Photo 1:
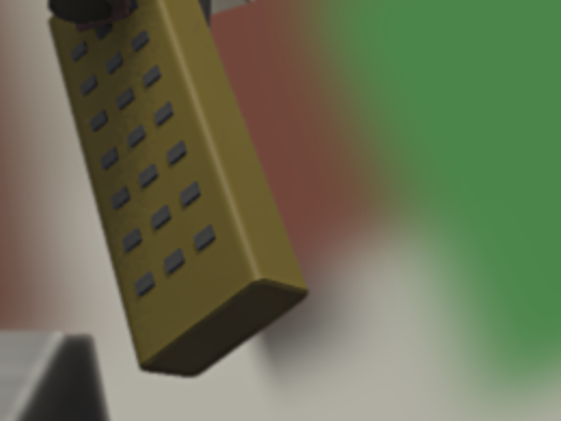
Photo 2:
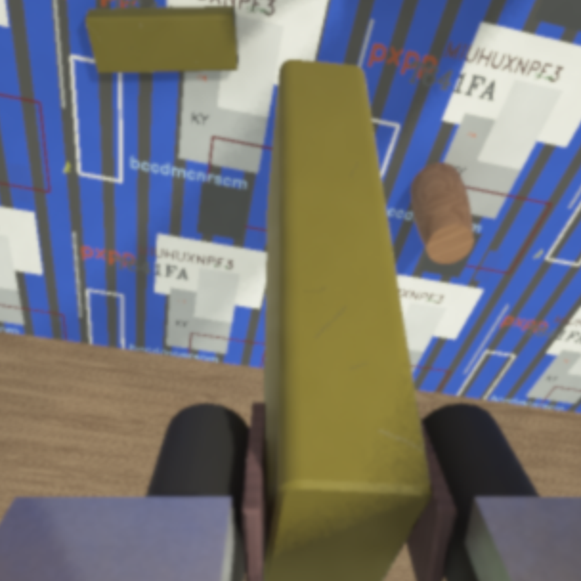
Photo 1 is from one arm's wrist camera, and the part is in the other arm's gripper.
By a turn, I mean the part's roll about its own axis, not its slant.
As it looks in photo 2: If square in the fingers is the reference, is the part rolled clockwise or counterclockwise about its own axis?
clockwise
